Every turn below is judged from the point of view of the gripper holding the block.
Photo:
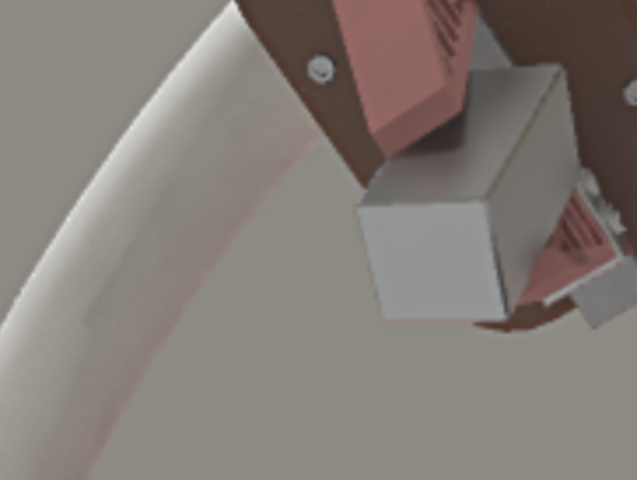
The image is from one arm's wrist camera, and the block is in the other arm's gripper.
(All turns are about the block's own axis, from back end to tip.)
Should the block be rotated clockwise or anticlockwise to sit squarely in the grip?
Clockwise
